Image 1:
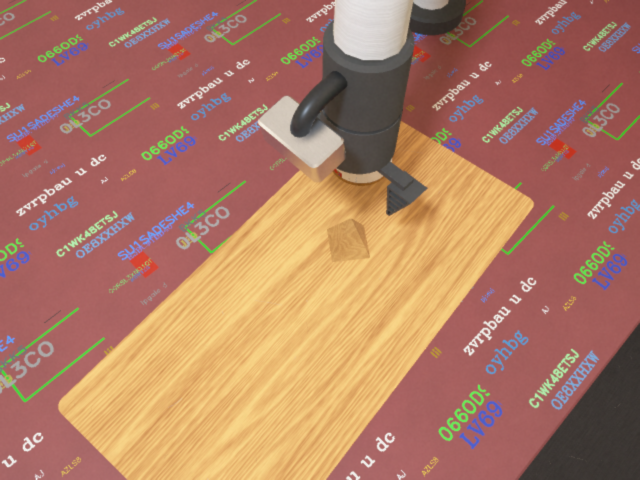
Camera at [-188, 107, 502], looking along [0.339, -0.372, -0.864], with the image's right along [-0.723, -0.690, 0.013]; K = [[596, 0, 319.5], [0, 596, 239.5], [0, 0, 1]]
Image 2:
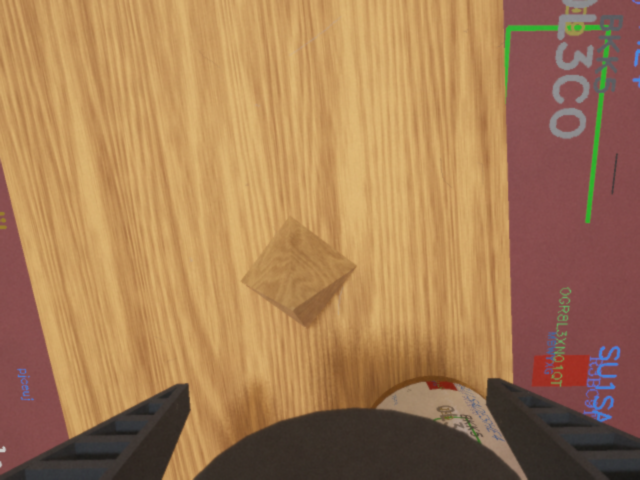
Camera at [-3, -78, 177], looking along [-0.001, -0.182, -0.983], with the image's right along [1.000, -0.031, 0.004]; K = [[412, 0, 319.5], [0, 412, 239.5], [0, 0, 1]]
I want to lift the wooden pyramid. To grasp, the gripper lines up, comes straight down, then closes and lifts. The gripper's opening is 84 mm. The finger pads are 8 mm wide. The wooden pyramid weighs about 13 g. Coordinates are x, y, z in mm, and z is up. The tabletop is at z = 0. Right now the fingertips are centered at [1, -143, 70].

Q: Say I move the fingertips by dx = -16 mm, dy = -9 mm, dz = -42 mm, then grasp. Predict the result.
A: The fingers miss it, and close on air.
